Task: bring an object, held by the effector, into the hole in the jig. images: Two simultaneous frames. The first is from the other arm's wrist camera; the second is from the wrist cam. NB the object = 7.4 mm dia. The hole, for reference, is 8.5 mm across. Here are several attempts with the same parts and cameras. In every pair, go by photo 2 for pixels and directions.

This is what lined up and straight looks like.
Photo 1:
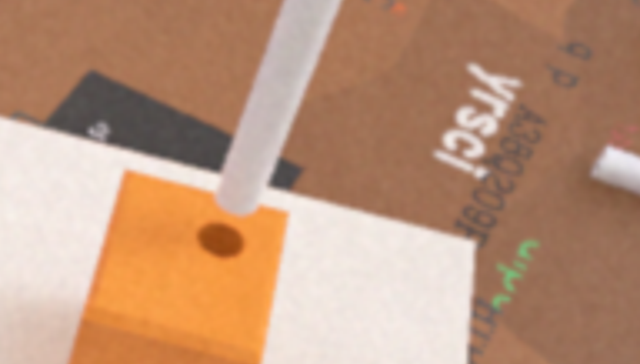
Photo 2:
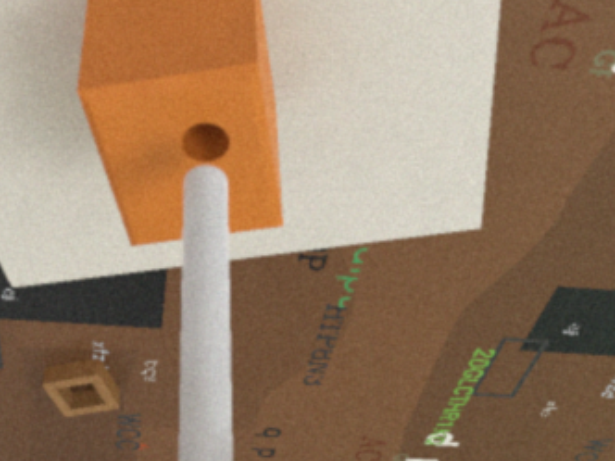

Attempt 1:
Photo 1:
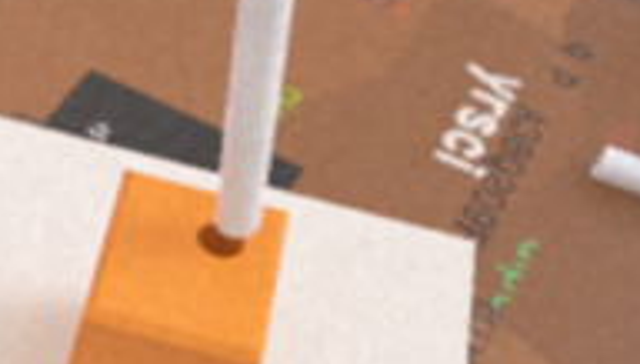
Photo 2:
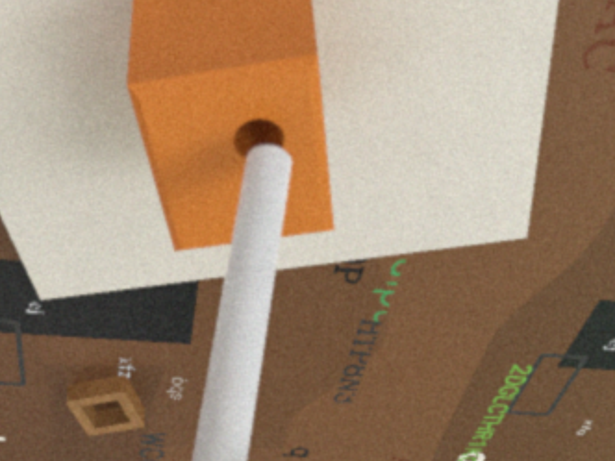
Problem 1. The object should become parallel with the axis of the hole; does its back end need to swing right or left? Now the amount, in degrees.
right, 9°

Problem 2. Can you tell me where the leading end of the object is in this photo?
(268, 161)

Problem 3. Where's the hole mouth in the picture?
(258, 140)
